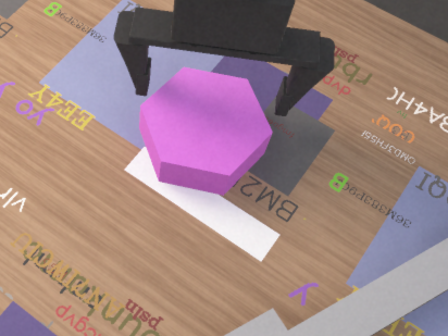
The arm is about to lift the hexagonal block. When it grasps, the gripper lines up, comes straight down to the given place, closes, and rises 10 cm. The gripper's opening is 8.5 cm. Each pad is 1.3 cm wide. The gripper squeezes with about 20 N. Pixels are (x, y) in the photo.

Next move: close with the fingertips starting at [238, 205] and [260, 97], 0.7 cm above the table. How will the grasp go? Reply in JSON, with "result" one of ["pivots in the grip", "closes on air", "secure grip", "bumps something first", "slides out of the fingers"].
{"result": "slides out of the fingers"}
